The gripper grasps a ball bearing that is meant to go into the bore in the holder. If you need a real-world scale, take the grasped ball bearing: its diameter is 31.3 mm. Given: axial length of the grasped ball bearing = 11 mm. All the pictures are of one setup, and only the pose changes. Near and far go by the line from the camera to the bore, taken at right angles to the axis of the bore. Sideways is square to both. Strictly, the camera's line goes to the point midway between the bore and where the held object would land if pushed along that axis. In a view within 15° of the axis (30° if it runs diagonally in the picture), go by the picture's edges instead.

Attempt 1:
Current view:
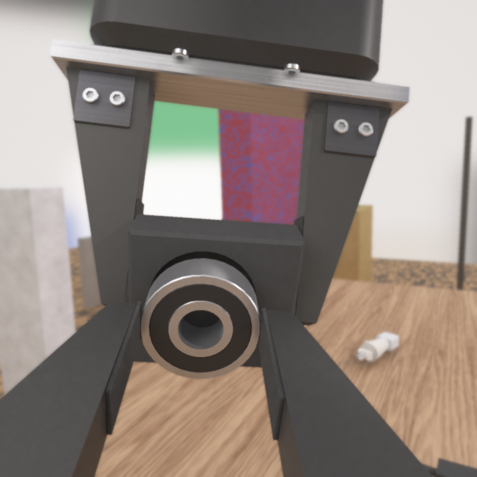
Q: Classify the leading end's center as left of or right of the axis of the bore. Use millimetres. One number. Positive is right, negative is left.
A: 0.0

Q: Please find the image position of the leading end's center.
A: [202, 309]

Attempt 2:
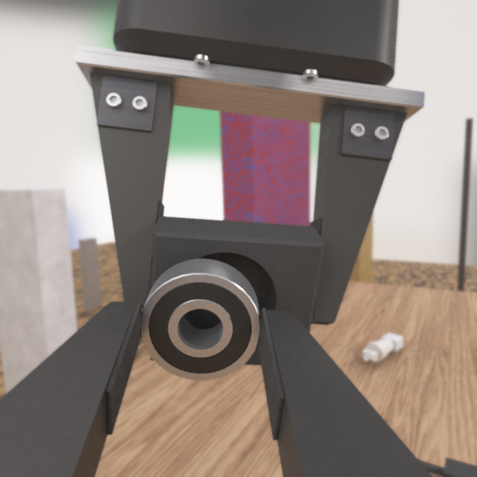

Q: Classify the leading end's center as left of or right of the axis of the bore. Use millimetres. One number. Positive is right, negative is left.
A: -6.1

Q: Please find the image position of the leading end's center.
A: [203, 310]

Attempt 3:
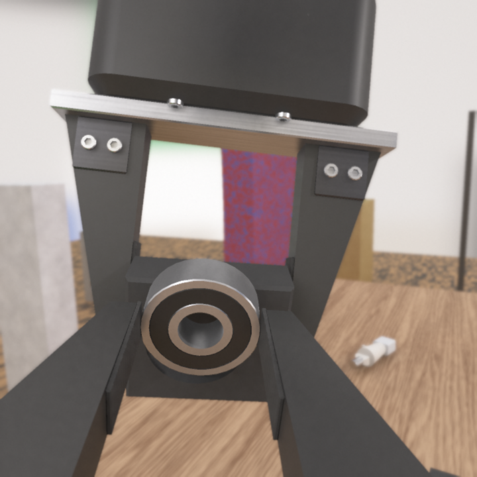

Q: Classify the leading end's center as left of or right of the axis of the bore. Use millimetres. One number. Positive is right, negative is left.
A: 1.0

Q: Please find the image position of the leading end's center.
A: [202, 306]

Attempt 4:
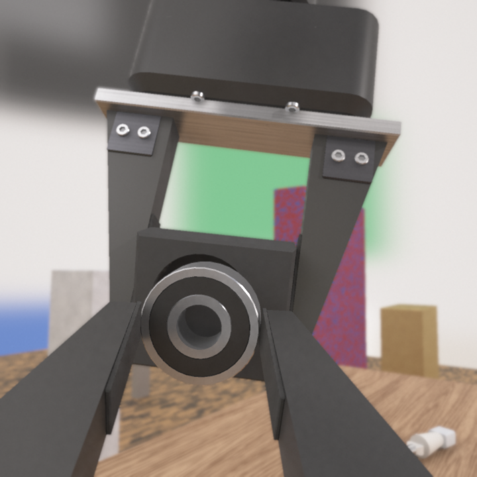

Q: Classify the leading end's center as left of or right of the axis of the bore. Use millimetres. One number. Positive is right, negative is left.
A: 3.4

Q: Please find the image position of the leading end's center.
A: [205, 316]

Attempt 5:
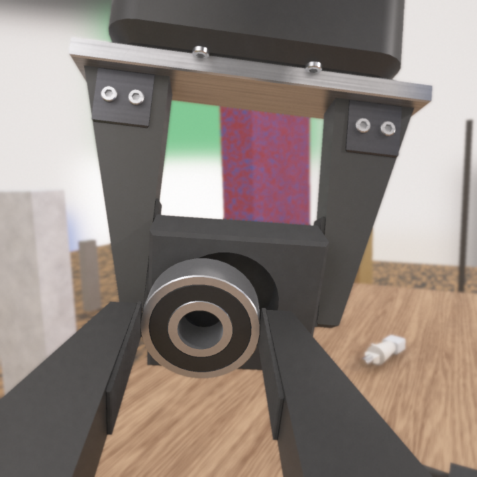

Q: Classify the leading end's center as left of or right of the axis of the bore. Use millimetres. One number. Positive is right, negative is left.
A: -5.8

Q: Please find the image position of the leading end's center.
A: [203, 309]

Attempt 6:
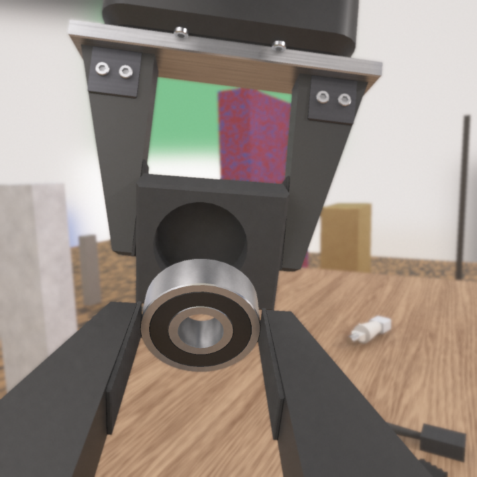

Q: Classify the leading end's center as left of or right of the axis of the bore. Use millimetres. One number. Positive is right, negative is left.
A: 1.9

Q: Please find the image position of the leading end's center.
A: [201, 304]

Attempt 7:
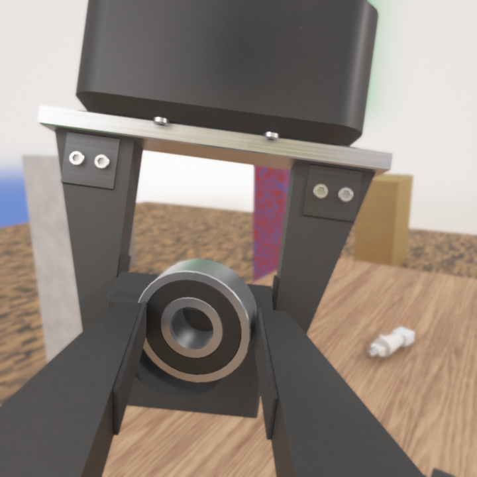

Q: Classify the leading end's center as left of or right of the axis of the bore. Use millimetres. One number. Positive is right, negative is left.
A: 4.3

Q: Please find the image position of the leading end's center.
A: [202, 312]

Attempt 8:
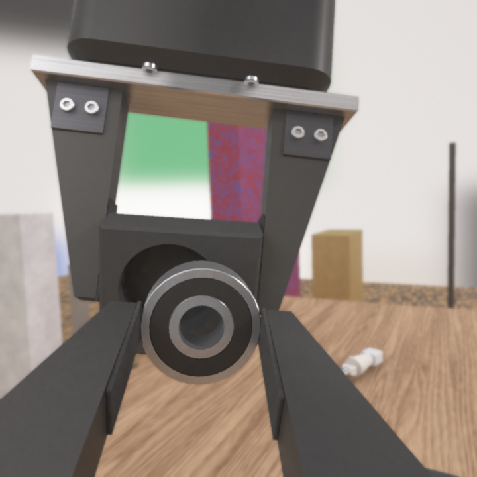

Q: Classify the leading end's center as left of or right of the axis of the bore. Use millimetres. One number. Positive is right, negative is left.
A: 10.0

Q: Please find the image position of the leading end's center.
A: [200, 315]
